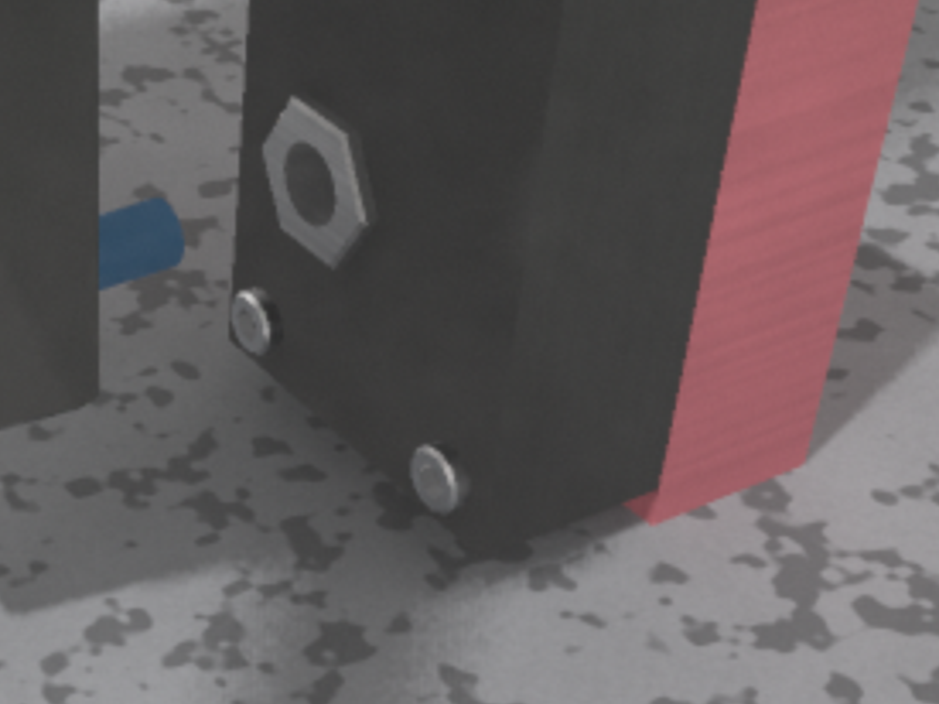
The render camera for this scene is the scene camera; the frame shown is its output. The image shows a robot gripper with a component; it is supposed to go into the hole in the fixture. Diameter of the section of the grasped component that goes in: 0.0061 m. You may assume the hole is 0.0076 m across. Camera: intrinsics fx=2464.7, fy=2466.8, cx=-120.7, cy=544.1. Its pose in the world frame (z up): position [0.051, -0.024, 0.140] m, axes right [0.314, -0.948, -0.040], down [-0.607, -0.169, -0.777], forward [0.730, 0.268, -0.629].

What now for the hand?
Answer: It's lined up and straight, so slide it straight in.
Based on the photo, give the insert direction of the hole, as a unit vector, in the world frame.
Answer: [0.72, -0.70, 0.00]
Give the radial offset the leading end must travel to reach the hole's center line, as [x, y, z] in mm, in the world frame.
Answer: [0.0, 0.0, 0.1]
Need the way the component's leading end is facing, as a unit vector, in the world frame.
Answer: [0.71, -0.70, -0.01]
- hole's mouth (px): (309, 184)
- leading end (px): (164, 232)
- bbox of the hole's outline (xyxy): [284, 141, 335, 226]
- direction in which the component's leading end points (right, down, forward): [0.89, -0.31, 0.34]
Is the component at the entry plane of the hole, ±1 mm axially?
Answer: no
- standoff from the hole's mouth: 15 mm
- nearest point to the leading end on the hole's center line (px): (164, 231)
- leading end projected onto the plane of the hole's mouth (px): (309, 185)
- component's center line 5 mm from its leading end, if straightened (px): (114, 248)
